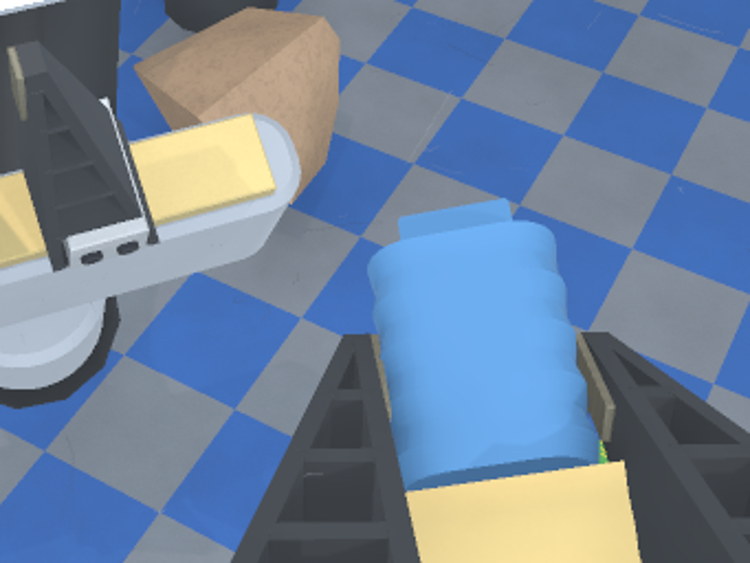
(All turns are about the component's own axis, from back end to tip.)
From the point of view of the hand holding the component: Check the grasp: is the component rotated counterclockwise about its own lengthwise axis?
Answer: Yes
